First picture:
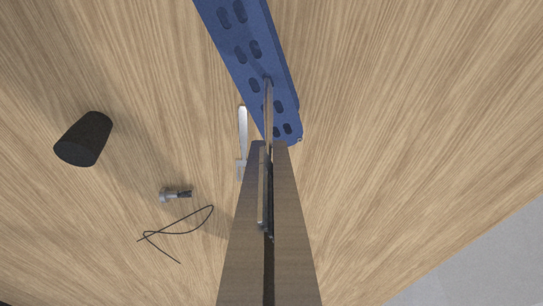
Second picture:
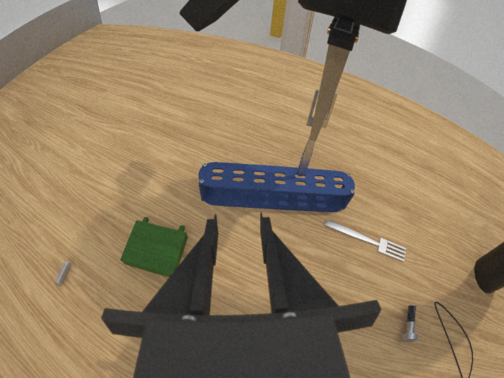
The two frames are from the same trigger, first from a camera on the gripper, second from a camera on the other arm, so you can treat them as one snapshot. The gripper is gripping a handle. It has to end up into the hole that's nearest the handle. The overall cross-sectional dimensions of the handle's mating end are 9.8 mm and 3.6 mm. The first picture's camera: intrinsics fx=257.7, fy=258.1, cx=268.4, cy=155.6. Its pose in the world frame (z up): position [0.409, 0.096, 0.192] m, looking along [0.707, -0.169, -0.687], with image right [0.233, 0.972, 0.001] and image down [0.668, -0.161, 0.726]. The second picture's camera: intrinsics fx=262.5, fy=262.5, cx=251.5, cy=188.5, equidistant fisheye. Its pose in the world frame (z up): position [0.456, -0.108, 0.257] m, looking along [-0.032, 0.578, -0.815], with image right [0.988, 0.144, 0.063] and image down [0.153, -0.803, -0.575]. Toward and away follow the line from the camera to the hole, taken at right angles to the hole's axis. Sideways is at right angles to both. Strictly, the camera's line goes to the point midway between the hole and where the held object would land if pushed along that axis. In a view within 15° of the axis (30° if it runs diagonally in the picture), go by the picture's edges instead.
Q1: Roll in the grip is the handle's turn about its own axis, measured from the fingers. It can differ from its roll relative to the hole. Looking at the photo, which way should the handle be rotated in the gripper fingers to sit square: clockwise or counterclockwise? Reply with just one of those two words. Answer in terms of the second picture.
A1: clockwise

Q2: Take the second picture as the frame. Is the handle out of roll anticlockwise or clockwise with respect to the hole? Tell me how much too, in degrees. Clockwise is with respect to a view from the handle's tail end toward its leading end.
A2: 0 degrees

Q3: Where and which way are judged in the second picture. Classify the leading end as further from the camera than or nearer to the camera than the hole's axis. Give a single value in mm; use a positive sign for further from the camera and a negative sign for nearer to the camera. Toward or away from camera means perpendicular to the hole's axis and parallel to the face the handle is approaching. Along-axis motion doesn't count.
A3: 0

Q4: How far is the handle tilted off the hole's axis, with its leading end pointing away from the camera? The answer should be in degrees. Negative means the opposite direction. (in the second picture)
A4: 0
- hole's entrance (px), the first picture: (268, 80)
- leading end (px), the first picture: (268, 80)
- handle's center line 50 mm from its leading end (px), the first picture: (268, 130)
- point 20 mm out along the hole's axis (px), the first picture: (268, 97)
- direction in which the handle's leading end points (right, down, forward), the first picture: [0.00, -0.73, 0.69]
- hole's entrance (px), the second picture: (300, 175)
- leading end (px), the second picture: (300, 175)
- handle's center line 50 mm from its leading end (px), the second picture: (310, 143)
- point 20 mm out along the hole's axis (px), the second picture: (304, 163)
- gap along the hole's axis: 0 mm
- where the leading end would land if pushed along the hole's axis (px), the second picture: (300, 175)
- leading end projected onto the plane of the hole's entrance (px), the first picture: (268, 80)

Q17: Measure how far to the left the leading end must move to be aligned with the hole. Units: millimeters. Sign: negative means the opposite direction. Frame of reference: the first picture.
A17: 0
